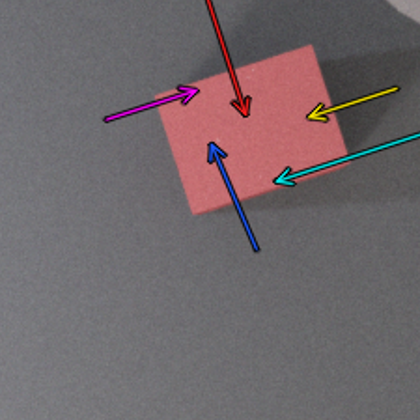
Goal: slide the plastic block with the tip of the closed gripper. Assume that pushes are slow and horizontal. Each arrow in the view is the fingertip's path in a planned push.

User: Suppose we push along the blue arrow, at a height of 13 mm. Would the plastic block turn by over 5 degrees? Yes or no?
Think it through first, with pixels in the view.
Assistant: The push goes from [256, 249] to [211, 144].
In the view, it goes mostly up.
The center of mass is at [252, 134].
The push's line passes left of the center of mass.
Pushing up, left of the center of mass, turns it clockwise.
Answer: Yes
